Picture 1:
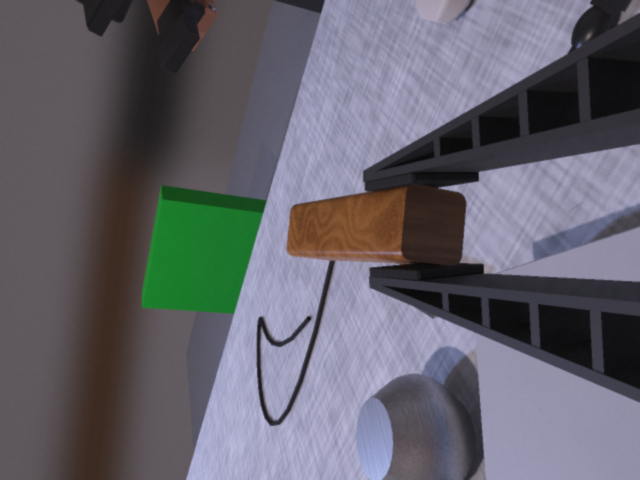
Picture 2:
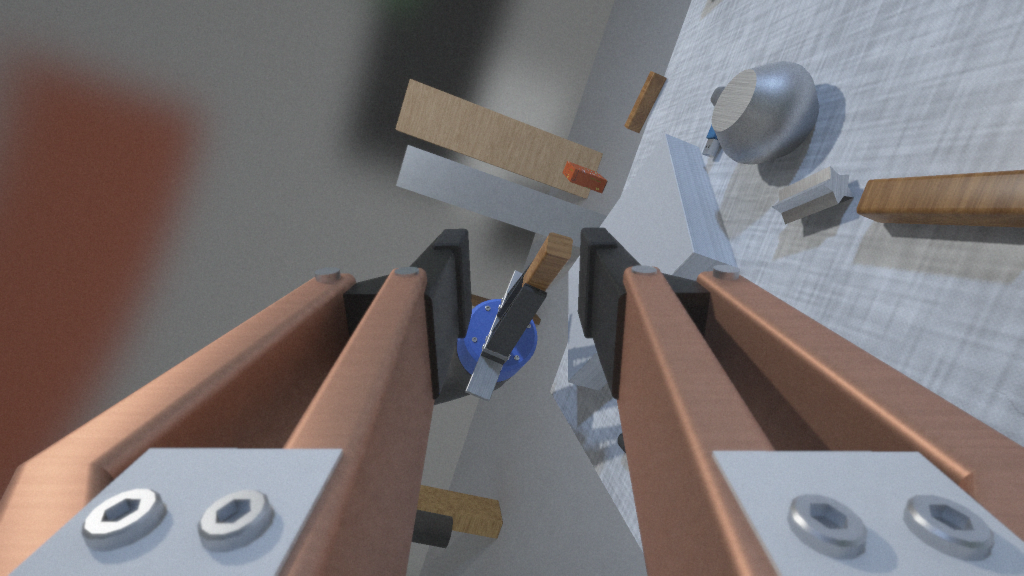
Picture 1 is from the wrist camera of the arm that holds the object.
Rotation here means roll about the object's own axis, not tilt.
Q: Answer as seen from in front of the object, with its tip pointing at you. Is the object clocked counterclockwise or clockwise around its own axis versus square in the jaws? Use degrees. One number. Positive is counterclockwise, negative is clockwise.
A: 10.0

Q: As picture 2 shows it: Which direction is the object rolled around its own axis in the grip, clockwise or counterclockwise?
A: Counterclockwise

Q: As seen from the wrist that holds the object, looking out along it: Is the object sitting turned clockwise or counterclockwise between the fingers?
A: Clockwise

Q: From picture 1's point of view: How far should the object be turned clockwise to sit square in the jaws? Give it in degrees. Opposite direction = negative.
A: -10.0

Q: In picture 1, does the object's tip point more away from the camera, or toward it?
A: Away
